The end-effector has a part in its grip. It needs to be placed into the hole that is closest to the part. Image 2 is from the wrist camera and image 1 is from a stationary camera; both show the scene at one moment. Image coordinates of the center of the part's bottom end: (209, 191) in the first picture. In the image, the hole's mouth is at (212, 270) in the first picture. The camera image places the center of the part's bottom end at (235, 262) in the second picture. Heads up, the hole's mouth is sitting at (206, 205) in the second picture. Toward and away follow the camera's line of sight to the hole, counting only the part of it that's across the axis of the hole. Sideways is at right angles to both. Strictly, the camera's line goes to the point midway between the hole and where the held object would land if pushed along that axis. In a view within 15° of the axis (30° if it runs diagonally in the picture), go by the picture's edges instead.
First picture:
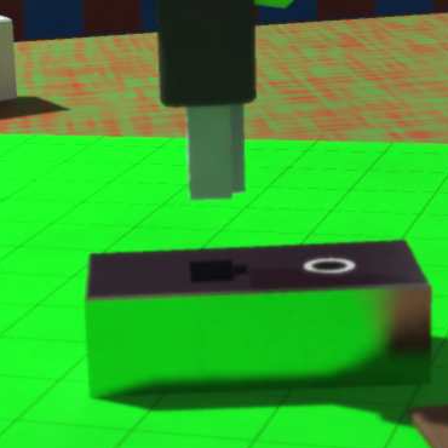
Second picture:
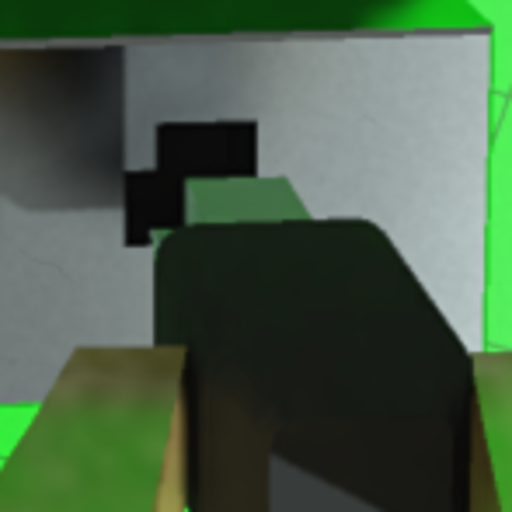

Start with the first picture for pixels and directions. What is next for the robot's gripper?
It's lined up and straight, so push it straight in.
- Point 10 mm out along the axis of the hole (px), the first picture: (210, 210)
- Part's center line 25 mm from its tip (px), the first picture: (205, 33)
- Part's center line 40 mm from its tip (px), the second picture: (346, 474)
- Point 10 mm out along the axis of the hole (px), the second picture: (228, 246)
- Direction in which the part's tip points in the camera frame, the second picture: [-0.17, -0.26, 0.95]
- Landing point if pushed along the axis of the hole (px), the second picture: (206, 208)
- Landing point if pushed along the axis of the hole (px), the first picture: (212, 270)
